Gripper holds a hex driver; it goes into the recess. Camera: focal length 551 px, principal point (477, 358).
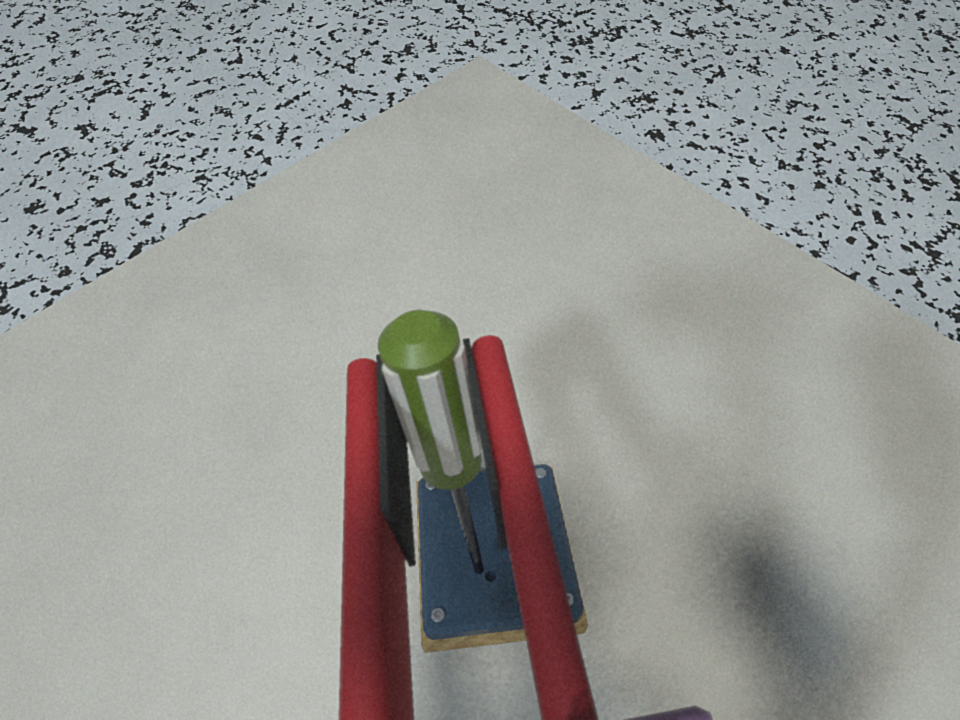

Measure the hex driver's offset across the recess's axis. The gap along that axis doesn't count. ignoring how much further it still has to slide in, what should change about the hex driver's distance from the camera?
make it farther
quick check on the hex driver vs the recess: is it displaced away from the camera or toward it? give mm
toward the camera, 4 mm
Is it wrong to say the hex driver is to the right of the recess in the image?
Yes
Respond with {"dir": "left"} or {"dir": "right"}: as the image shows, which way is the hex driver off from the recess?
{"dir": "left"}
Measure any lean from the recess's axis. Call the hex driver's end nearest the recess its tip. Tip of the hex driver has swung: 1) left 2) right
2
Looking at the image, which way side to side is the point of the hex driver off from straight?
Right
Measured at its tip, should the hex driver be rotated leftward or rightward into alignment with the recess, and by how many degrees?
Leftward, 4.5°
